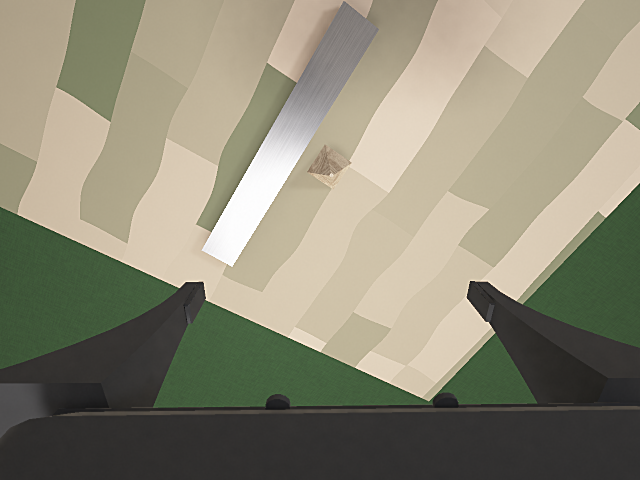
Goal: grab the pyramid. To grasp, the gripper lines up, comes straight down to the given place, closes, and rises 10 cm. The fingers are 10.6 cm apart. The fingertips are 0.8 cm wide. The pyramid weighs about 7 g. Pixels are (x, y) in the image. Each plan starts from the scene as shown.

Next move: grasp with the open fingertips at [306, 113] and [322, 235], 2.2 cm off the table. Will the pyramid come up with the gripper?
No

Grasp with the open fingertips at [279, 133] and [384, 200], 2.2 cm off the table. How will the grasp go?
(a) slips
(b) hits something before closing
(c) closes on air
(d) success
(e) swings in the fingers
d

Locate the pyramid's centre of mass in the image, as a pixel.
[329, 169]

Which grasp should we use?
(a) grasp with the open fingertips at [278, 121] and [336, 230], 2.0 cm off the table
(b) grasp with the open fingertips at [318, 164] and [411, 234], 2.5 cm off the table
(b)

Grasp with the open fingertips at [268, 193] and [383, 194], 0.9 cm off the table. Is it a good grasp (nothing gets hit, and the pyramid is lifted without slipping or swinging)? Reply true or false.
false
